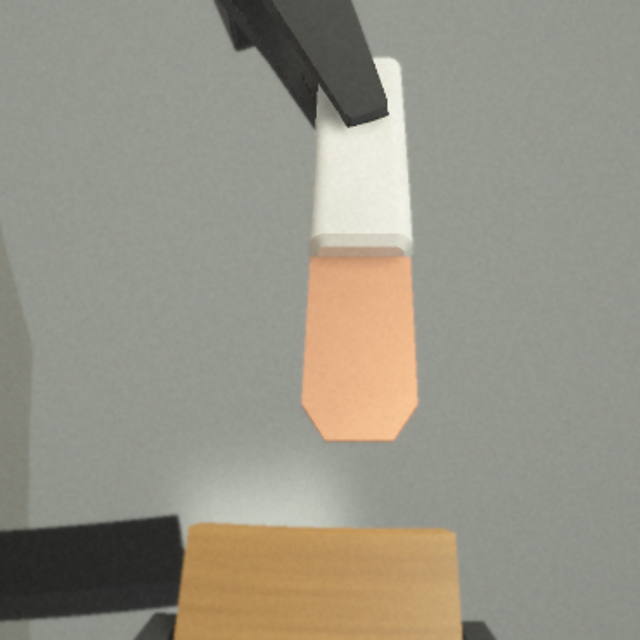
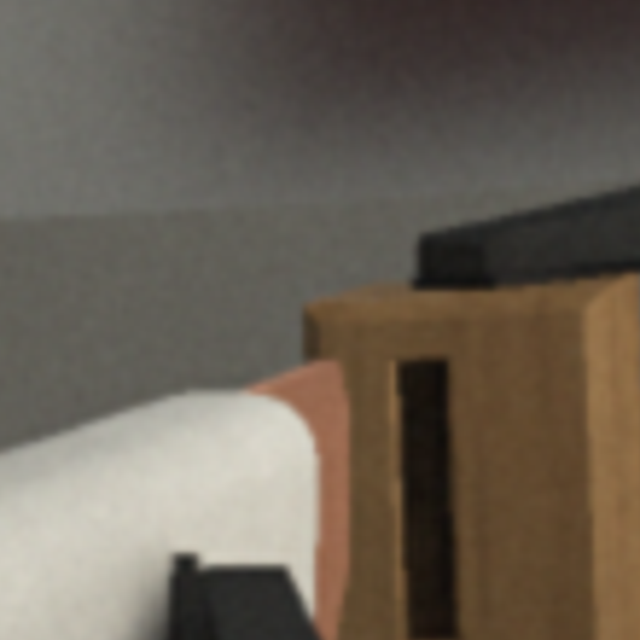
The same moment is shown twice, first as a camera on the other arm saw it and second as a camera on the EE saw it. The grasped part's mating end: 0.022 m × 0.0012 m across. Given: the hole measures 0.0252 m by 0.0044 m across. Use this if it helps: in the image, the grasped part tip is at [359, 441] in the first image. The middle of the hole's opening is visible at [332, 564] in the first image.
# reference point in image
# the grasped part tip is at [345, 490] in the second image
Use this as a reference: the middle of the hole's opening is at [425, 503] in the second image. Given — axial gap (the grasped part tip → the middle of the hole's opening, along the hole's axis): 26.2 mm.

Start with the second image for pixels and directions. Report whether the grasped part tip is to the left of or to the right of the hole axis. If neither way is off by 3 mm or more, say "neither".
neither

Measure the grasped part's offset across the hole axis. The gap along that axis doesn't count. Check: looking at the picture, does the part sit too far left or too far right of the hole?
Too far left
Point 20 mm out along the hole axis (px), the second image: [387, 535]
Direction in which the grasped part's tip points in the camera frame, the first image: [-0.04, 0.65, -0.76]

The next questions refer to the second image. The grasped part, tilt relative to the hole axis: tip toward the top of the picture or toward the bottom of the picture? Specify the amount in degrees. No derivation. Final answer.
Down, 1°

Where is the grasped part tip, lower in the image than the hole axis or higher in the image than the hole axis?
Higher

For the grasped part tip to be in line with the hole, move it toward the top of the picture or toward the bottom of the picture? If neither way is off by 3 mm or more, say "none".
Down
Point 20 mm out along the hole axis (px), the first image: [334, 463]
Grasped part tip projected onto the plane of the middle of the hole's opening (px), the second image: [399, 454]

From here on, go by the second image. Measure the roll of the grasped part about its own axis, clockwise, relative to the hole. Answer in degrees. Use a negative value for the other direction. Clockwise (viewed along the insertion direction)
2

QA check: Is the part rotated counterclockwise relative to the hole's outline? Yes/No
No
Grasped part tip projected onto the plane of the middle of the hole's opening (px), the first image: [359, 569]

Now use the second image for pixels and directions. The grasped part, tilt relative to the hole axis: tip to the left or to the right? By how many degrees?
Left, 1°
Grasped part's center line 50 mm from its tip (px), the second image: [213, 580]
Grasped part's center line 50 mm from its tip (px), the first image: [360, 248]

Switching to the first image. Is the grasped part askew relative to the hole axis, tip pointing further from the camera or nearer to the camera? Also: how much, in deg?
Further, 1°

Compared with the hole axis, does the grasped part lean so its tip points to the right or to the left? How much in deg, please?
Left, 1°

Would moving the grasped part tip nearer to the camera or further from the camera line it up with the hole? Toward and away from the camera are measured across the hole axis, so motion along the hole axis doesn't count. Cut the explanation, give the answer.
Nearer
